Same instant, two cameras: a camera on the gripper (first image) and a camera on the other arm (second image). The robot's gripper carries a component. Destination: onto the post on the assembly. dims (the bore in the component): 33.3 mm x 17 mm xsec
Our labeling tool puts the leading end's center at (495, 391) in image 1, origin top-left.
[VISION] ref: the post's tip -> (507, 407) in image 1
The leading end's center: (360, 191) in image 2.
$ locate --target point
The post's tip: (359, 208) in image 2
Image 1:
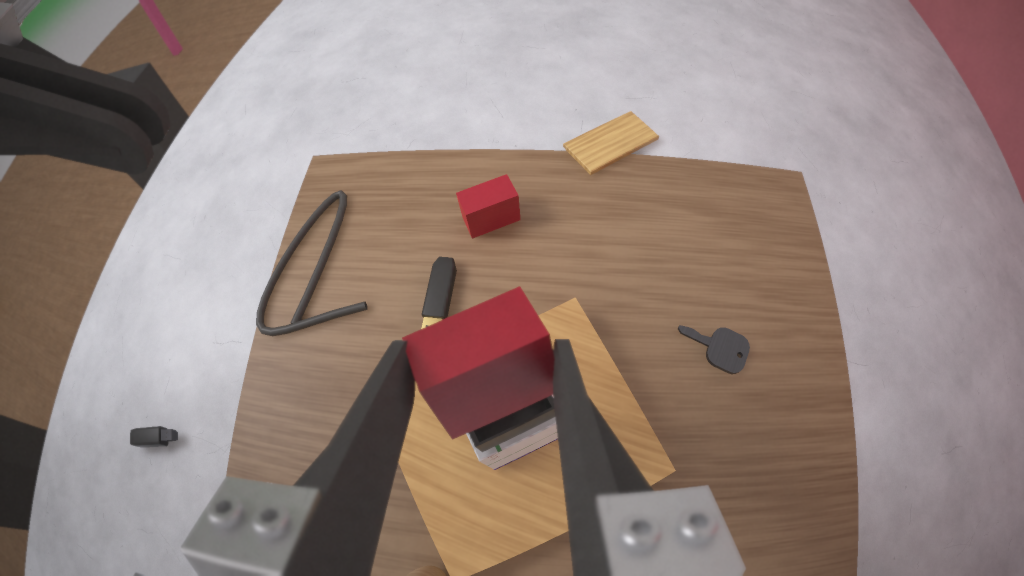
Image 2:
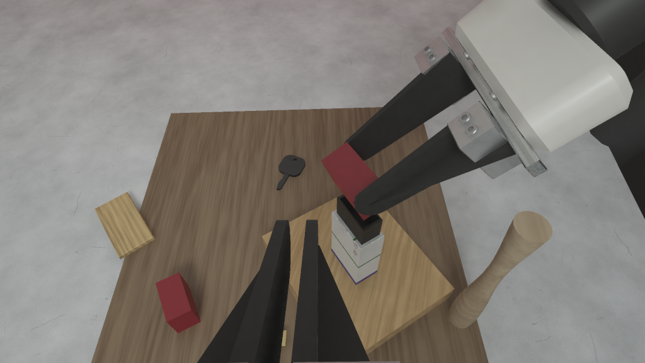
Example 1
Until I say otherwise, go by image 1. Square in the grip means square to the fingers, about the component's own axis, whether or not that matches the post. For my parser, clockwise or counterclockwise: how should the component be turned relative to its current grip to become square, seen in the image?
clockwise
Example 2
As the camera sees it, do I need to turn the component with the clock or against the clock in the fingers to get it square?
with
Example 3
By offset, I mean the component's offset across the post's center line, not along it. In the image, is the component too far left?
Yes
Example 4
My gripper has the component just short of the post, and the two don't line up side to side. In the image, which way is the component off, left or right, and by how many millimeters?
Left, 1.9 mm
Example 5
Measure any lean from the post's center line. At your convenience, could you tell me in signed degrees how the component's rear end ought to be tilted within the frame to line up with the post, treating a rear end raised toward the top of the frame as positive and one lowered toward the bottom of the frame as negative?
-17°
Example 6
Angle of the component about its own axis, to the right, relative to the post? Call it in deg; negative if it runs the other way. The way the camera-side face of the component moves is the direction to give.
-1
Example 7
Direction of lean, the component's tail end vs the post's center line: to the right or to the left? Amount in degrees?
7° left
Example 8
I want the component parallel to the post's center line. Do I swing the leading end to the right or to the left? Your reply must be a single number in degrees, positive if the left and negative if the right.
7
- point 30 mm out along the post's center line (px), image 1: (499, 388)
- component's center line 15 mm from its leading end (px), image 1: (484, 365)
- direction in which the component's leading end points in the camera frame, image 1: [0.19, 0.66, 0.73]
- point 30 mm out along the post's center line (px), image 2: (362, 181)
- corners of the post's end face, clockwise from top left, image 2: (336, 197), (355, 187), (382, 220), (363, 230)
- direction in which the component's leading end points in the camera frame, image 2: [0.30, 0.45, 0.84]
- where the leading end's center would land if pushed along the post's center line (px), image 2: (358, 210)
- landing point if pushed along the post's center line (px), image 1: (501, 405)
